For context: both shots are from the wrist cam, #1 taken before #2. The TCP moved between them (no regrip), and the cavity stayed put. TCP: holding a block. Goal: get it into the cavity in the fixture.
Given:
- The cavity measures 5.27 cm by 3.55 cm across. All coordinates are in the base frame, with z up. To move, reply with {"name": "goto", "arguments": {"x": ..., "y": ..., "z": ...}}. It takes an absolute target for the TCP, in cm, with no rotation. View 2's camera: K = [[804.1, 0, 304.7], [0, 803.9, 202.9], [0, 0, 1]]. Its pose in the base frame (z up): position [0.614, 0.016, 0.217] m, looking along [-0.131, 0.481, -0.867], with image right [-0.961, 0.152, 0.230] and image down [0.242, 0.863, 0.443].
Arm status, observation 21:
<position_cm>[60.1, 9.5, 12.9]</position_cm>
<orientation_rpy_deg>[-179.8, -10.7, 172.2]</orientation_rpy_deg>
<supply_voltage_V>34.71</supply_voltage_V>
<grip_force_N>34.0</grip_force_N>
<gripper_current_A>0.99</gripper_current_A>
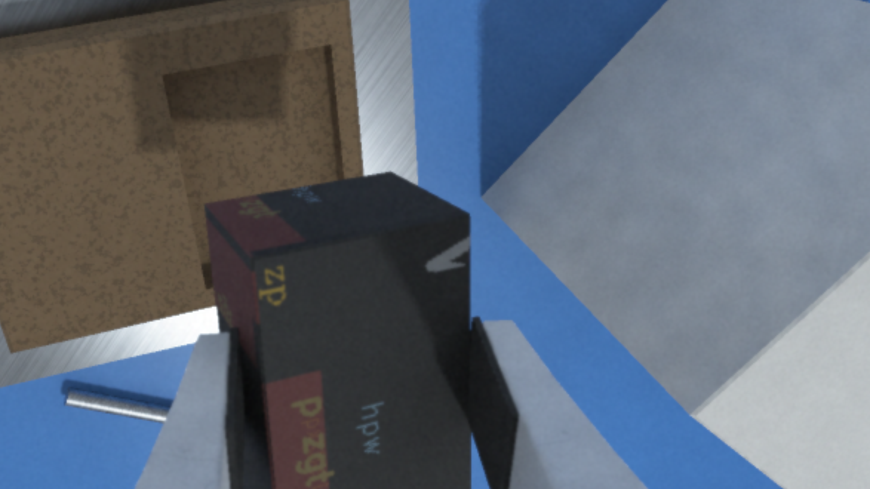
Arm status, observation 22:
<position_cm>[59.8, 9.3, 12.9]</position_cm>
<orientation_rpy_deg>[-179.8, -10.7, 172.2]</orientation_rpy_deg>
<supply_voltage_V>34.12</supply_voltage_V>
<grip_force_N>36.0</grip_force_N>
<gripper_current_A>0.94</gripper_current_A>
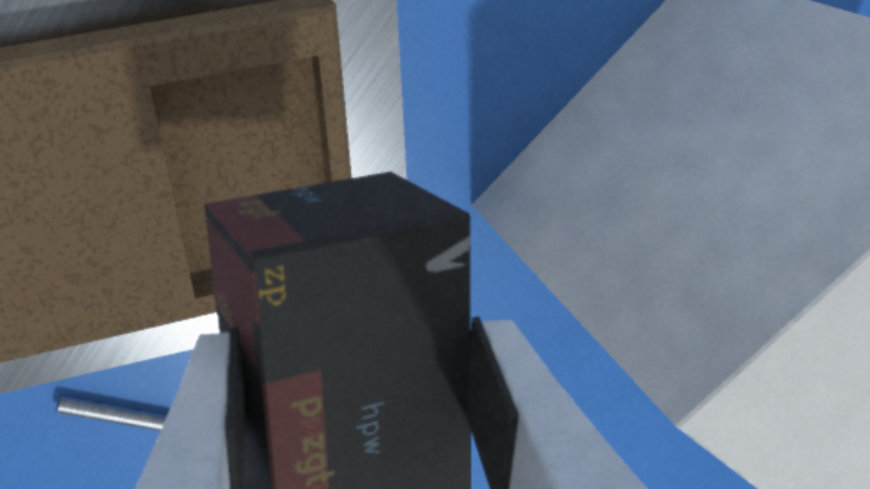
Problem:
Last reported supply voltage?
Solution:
34.12 V

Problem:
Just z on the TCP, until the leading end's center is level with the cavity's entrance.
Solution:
{"name": "goto", "arguments": {"x": 59.8, "y": 9.3, "z": 7.6}}

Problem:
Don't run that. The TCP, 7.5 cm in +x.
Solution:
{"name": "goto", "arguments": {"x": 67.3, "y": 9.3, "z": 12.9}}

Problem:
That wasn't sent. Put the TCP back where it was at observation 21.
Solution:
{"name": "goto", "arguments": {"x": 60.1, "y": 9.5, "z": 12.9}}
